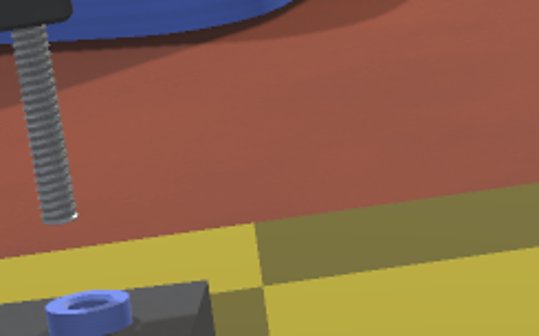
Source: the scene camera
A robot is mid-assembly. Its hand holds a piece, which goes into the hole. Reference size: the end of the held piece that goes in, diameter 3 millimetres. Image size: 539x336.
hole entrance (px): (87, 301)
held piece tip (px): (60, 219)
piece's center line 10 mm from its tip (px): (39, 99)
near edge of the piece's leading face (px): (60, 225)
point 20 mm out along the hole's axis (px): (50, 55)
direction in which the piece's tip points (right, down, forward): [0.13, 0.96, 0.24]
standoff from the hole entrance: 0.66 cm
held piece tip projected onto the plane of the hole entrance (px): (72, 300)
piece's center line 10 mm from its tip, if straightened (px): (41, 97)
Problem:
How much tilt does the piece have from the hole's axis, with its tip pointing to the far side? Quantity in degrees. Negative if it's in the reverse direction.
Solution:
3
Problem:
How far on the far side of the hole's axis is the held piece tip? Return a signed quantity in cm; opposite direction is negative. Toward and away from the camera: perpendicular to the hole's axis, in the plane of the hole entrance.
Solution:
0.12
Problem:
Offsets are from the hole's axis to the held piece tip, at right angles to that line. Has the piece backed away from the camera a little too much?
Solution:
Yes
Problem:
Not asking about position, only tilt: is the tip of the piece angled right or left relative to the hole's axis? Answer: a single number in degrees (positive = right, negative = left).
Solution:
1
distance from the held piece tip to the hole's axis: 0.16 cm
